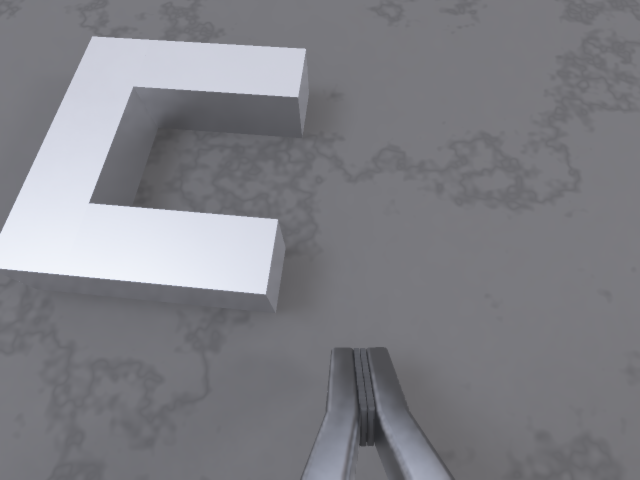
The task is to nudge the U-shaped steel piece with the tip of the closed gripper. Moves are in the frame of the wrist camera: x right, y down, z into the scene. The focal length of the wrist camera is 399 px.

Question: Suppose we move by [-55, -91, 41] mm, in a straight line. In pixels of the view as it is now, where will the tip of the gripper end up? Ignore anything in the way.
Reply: [223, 126]

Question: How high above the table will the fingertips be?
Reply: 21 mm

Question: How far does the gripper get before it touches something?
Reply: About 42 mm

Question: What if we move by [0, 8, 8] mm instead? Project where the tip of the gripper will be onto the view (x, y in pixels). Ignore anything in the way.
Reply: [356, 379]

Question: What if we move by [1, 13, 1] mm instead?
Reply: [362, 402]
